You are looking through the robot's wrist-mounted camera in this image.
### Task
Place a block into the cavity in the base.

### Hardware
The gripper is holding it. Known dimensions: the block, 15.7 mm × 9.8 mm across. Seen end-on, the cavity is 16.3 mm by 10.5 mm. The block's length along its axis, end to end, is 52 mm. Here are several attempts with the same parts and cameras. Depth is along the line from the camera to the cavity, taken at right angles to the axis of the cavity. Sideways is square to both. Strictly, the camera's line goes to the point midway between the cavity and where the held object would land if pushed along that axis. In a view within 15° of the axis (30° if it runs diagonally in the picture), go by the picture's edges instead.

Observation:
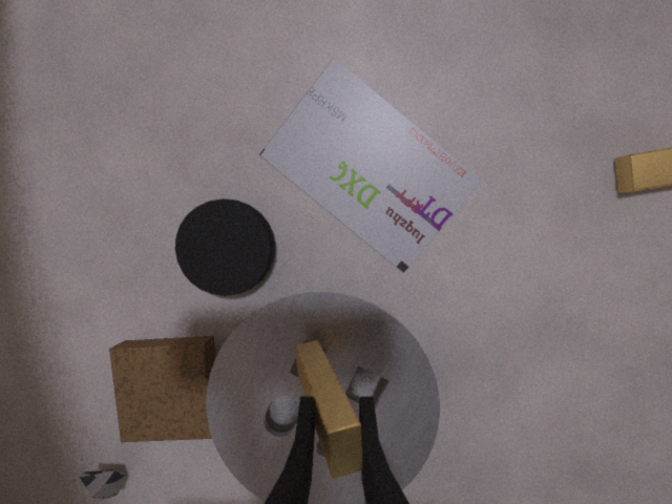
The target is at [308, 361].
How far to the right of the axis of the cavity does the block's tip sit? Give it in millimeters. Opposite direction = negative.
+0.2
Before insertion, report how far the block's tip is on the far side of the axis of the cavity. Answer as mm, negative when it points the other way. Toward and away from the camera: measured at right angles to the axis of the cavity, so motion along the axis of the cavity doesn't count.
-4.6
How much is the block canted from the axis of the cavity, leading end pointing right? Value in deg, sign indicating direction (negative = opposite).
-19.7
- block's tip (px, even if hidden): [308, 360]

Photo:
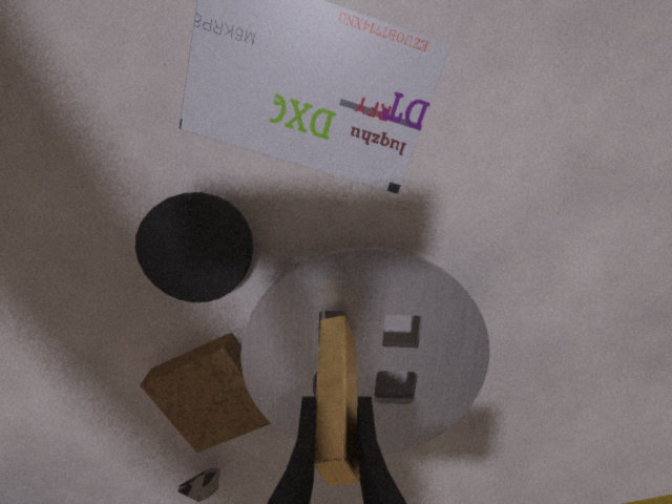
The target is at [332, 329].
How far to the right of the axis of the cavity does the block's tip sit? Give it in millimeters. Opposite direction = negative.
+2.3
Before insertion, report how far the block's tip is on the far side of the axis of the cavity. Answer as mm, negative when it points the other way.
-1.0
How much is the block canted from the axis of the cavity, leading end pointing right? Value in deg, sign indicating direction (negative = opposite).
+0.5
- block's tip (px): [338, 330]

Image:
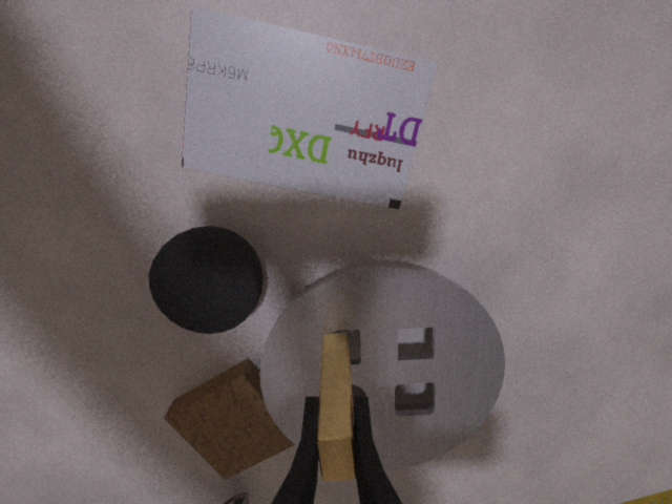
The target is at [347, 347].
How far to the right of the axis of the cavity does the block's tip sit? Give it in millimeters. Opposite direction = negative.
-4.2
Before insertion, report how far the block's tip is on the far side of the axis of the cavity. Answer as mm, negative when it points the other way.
+0.6
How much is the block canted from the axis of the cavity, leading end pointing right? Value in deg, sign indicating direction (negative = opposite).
+1.1
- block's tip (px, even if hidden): [336, 350]

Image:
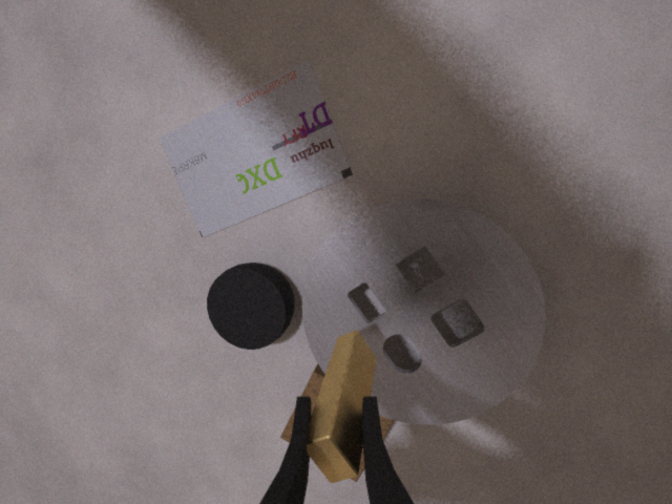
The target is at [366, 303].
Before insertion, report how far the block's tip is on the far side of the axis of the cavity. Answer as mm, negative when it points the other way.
+11.9
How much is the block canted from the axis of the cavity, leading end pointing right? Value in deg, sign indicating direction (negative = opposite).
-5.3
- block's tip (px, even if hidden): [356, 348]

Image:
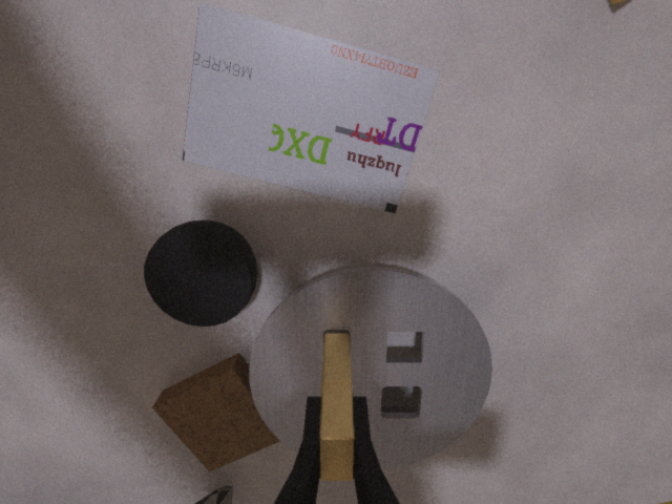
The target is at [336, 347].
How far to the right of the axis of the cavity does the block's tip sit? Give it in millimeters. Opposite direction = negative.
0.0
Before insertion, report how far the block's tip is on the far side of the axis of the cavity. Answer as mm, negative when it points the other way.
0.0
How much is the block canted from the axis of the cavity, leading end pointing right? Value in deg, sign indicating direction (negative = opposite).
0.0
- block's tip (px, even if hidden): [336, 350]
